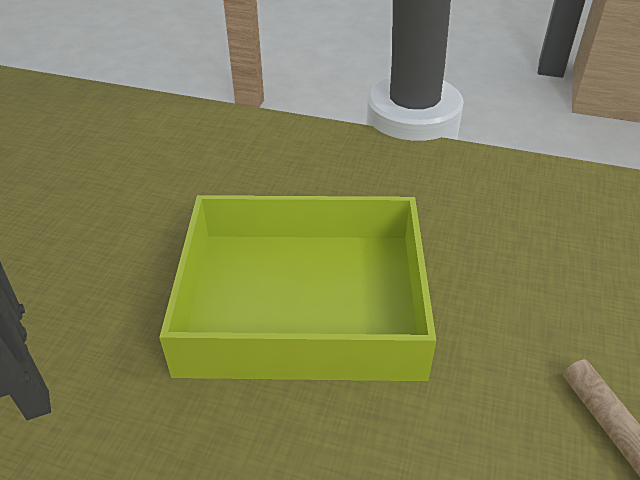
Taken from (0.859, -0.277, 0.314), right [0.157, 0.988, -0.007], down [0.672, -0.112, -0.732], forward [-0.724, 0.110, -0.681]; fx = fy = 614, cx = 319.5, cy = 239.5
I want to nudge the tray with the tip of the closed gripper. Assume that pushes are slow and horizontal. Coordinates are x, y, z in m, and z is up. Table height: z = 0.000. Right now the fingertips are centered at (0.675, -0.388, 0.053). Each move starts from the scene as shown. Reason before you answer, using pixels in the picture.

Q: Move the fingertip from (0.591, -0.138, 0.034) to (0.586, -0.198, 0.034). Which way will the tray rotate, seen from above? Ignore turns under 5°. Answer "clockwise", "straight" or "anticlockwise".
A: Center of mass: (303, 287)
Path: (467, 254) to (375, 259)
The line of the push goes through the center of mass.
That leaves almost no lever to turn it.
Answer: straight

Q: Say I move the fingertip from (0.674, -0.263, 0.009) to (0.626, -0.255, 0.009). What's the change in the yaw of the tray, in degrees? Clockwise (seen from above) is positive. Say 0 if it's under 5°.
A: Center of mass: (303, 287)
Path: (294, 413) to (298, 343)
Looking along the push, its line passes 0.001 m left of the center of mass.
That leaves almost no lever to turn it.
Answer: 0

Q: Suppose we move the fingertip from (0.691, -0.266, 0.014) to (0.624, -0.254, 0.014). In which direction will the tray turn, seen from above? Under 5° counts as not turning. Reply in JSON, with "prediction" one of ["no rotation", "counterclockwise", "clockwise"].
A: Center of mass: (303, 287)
Path: (294, 439) to (300, 336)
The line of the push goes through the center of mass.
That leaves almost no lever to turn it.
Answer: {"prediction": "no rotation"}

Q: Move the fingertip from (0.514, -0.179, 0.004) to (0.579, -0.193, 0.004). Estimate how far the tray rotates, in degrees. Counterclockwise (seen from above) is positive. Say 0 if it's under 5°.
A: Center of mass: (303, 287)
Path: (377, 218) to (379, 282)
Looking along the push, its line passes 0.051 m left of the center of mass.
Pushing on the left turns it clockwise.
Answer: -26

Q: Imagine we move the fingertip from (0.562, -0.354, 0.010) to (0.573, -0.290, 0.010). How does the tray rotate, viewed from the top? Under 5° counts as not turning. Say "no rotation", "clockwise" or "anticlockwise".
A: Center of mass: (303, 287)
Path: (140, 287) to (236, 288)
Looking along the push, its line passes 0.002 m left of the center of mass.
That leaves almost no lever to turn it.
Answer: no rotation
